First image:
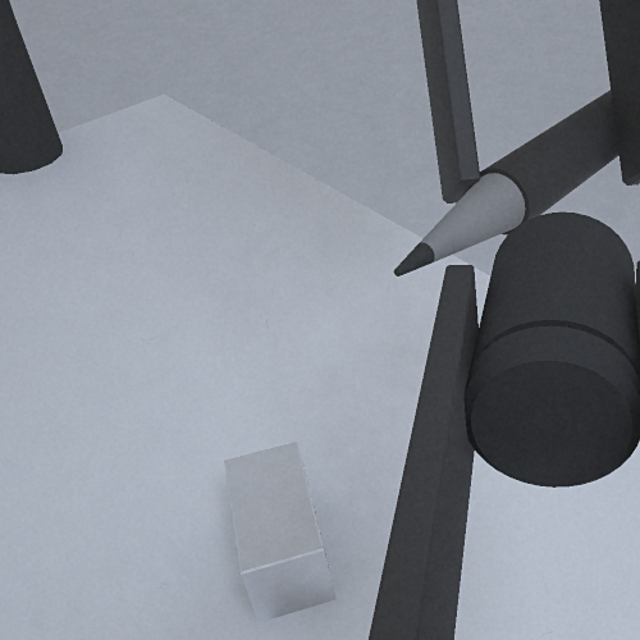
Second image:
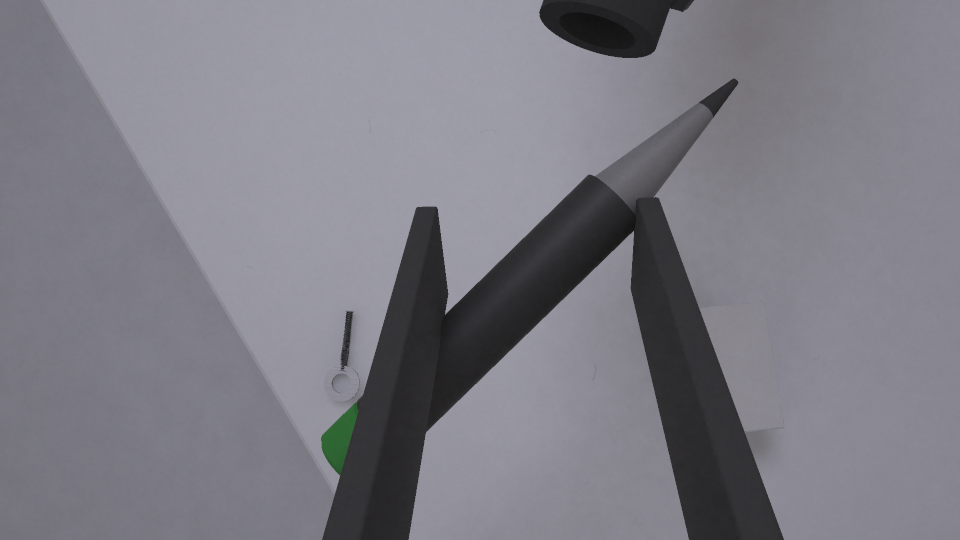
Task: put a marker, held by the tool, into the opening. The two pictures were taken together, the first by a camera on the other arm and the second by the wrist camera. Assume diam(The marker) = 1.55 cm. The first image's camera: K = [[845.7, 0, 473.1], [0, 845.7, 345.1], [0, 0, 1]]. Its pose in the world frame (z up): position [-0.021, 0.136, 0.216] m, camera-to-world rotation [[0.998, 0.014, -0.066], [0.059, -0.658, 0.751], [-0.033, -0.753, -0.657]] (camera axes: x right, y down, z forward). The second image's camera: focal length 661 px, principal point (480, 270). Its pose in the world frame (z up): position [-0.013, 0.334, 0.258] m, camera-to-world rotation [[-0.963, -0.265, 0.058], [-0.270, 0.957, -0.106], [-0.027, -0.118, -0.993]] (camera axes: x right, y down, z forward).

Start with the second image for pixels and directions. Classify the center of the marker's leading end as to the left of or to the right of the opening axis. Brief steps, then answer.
Leading end at (735, 81), opening at (596, 31)
Gap along the axis ≈ 0.7 mm
Pushed straight in, it lands at (736, 78)
Its miss has a component of 147.7 px to the right
Scale that way ≈ 4.72 px/mm
Offset = 147.7 / 4.72 = 31.3 mm
=> Right
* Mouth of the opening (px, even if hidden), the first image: (562, 277)
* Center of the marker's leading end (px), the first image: (396, 272)
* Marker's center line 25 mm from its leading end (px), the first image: (470, 222)
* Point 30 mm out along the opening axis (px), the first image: (568, 209)
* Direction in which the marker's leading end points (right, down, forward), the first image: [-0.56, 0.49, -0.67]
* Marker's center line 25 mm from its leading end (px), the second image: (651, 163)
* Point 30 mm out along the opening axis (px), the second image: (551, 163)
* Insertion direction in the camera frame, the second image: [0.32, -0.95, -0.03]
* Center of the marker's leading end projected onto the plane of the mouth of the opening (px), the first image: (396, 274)
